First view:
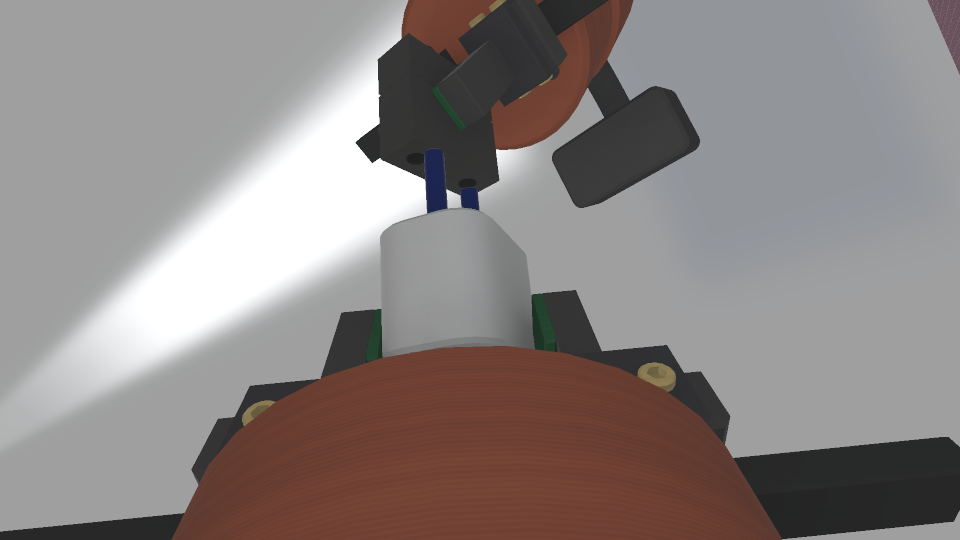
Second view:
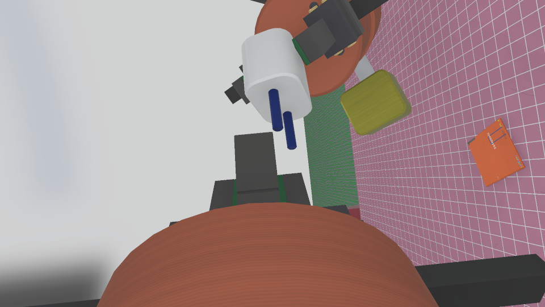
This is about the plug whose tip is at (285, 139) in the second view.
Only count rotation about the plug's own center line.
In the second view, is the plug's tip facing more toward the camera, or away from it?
Toward
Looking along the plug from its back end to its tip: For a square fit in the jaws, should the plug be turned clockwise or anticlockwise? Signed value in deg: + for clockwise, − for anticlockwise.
21
